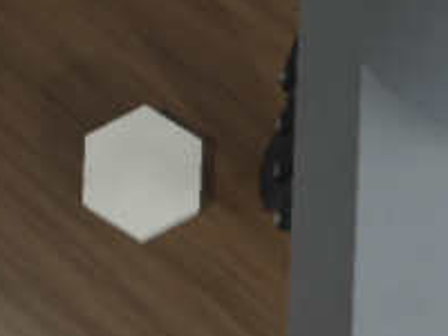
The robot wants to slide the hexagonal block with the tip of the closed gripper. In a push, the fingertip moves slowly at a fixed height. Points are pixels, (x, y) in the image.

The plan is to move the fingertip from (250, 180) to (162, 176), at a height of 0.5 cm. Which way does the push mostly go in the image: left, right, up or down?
left

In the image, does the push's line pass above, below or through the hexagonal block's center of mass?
Through it

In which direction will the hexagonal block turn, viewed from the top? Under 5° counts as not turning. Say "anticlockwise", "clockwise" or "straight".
straight
